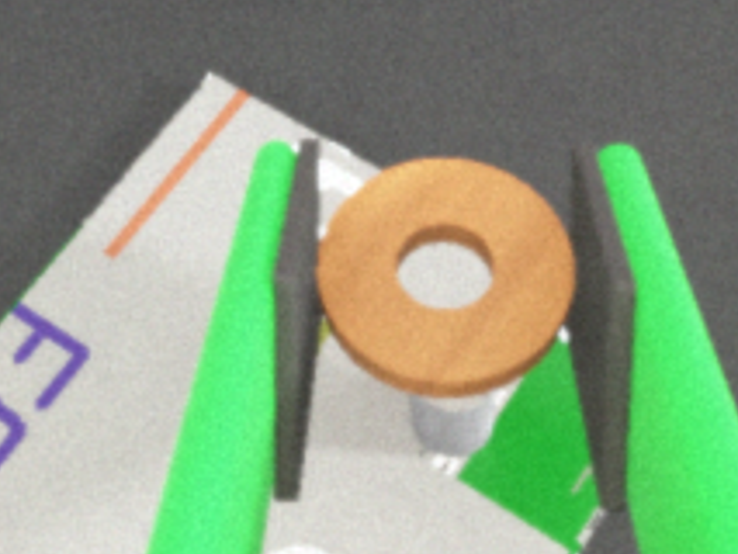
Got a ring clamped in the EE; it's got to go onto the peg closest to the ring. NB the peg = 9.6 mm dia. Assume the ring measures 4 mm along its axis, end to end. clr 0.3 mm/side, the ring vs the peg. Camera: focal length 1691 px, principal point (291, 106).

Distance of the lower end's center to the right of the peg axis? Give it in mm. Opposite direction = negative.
-1.8
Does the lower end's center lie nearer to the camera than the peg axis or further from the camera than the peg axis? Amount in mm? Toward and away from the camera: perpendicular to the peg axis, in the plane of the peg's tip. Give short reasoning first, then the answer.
Lower end at (443, 284), peg at (455, 370)
Gap along the axis ≈ 9.4 mm
Pushed straight on, it lands at (442, 321)
Its miss has a component of 47.8 px further from the camera
Scale that way ≈ 8.31 px/mm
Offset = 47.8 / 8.31 = 5.8 mm
Answer: further, 5.8 mm
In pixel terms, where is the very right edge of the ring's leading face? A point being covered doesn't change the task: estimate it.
(570, 293)
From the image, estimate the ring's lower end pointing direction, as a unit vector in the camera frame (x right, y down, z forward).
[0.05, 0.57, 0.82]
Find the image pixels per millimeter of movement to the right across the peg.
9.1
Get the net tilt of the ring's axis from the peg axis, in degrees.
3 degrees
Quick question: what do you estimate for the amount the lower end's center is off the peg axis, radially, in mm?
6.0 mm
